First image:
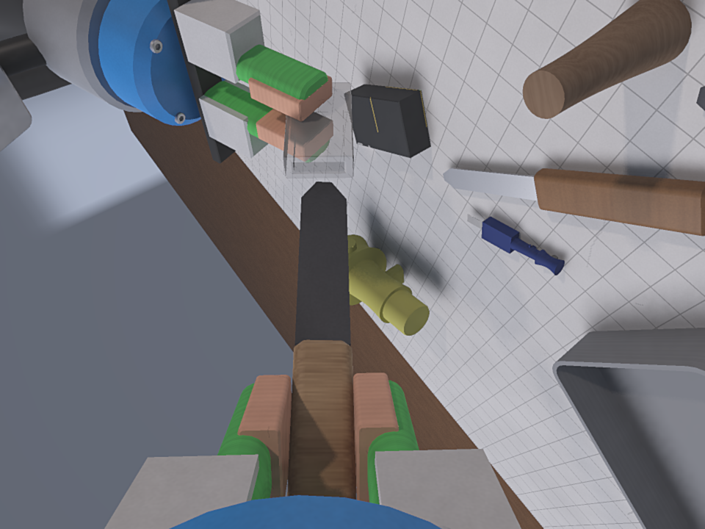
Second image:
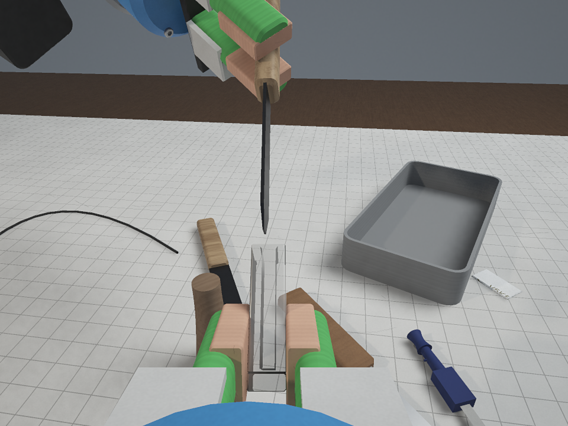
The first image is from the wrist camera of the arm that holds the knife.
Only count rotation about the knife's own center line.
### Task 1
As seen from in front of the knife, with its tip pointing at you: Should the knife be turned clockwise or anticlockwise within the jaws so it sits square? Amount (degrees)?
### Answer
4.5 degrees clockwise
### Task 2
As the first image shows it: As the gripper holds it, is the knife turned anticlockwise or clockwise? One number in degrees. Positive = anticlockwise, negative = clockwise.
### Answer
-4.5
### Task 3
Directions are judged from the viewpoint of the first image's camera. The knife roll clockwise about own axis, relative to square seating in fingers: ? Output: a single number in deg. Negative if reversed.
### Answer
4.5
